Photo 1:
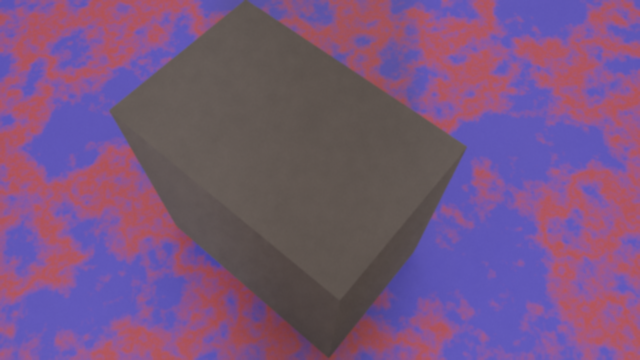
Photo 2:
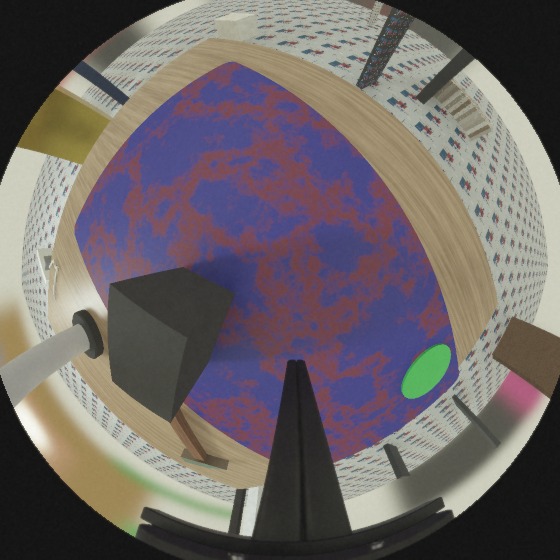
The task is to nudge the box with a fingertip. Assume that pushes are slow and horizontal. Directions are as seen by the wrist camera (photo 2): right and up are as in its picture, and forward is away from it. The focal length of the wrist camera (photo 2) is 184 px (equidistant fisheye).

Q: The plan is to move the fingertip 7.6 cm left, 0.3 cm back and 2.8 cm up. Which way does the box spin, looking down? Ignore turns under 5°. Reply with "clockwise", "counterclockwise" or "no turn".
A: counterclockwise

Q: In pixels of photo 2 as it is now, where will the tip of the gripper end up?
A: (172, 314)

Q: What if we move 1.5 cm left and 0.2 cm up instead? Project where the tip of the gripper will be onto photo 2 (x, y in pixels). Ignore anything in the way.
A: (271, 360)

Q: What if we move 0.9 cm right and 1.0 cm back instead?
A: (312, 370)

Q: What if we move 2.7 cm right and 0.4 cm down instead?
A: (338, 366)

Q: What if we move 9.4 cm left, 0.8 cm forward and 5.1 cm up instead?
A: (159, 277)
